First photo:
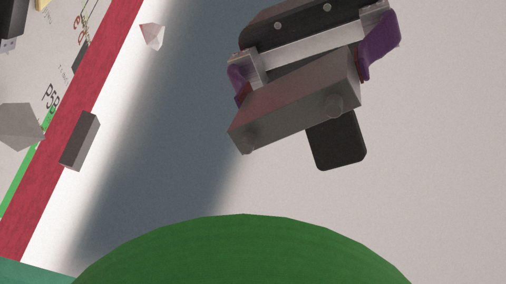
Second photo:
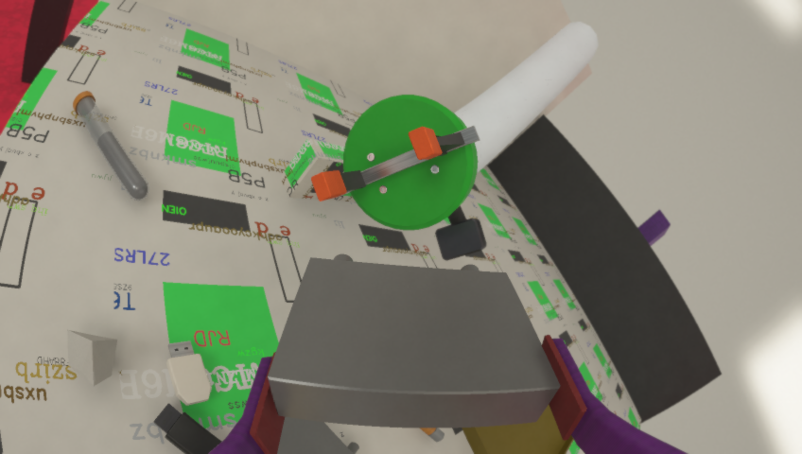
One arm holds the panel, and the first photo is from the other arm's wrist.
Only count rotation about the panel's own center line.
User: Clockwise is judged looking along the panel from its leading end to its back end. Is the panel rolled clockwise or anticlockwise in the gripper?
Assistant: Anticlockwise

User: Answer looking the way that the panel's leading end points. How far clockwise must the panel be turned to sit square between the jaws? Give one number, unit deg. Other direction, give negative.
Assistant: -9

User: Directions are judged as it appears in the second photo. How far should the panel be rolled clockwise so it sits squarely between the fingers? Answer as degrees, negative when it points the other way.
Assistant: -9

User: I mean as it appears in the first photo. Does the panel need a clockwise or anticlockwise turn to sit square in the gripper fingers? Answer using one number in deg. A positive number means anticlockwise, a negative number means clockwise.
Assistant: -9
